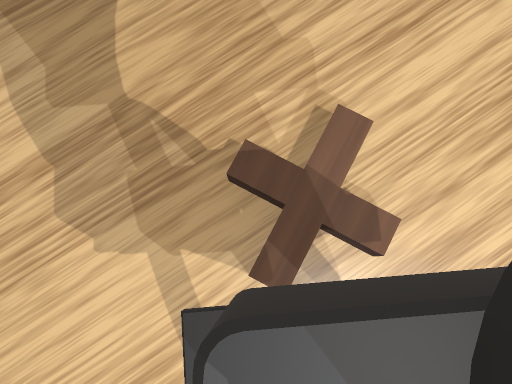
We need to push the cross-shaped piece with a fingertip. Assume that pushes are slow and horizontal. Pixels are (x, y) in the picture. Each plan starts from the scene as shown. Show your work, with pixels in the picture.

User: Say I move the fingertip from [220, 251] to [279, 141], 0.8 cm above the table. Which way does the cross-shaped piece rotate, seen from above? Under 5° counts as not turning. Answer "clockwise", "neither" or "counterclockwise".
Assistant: Center of mass: [310, 199]
Looking along the push, its line passes 3.0 cm left of the center of mass.
Pushing on the left turns it clockwise.
Answer: clockwise

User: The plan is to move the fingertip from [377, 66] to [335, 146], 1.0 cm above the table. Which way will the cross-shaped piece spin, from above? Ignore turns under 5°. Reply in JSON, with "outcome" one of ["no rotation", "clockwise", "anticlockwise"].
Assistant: Center of mass: [310, 199]
Looking along the push, its line passes 0.1 cm right of the center of mass.
That leaves almost no lever to turn it.
Answer: {"outcome": "no rotation"}

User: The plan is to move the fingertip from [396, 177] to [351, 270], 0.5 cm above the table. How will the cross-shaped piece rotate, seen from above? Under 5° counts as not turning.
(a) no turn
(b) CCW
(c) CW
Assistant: Center of mass: [310, 199]
Looking along the push, its line passes 3.8 cm left of the center of mass.
Pushing on the left turns it clockwise.
Answer: c

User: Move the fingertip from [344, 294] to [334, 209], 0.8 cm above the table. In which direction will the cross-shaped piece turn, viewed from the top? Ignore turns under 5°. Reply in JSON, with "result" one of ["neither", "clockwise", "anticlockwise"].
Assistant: Center of mass: [310, 199]
Looking along the push, its line passes 1.3 cm right of the center of mass.
Pushing on the right turns it counterclockwise.
Answer: {"result": "anticlockwise"}

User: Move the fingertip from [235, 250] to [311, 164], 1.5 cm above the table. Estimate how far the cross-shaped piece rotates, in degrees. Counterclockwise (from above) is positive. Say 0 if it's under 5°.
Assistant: Center of mass: [310, 199]
Looking along the push, its line passes 1.2 cm left of the center of mass.
Pushing on the left turns it clockwise.
Answer: -28
